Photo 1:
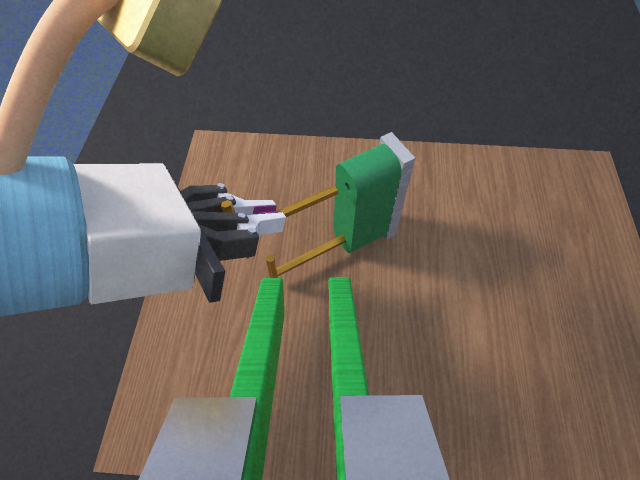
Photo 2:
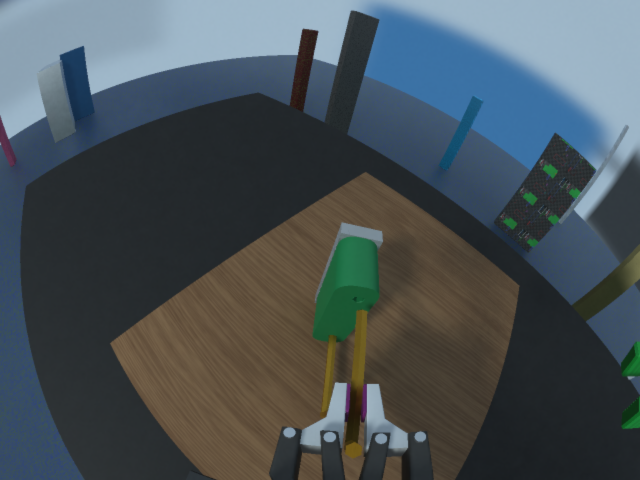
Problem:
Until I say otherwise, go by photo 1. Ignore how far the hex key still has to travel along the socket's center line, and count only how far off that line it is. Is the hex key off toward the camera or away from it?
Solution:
toward
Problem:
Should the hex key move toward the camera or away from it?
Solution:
away
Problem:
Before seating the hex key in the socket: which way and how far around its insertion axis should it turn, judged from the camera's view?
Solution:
clockwise 15°
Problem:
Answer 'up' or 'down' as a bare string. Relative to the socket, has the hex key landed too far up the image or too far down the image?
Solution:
up
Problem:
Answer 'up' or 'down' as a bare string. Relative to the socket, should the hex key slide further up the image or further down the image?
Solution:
down
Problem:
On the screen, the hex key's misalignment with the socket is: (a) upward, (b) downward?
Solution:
(a) upward
